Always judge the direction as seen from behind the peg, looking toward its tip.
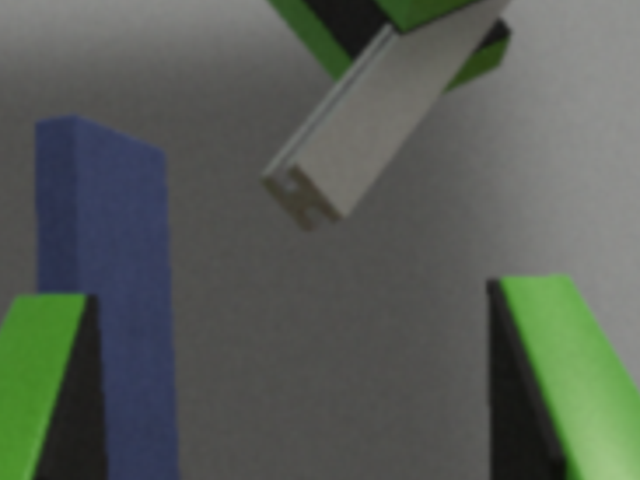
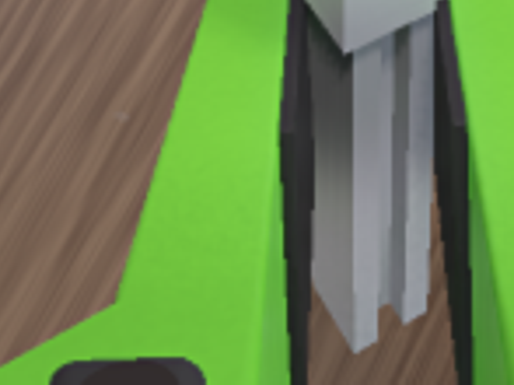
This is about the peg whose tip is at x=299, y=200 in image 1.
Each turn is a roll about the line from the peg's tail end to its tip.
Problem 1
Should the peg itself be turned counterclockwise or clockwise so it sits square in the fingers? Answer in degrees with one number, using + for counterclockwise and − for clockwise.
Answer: -29
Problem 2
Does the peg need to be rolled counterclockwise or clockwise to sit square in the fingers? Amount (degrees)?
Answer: 29° clockwise
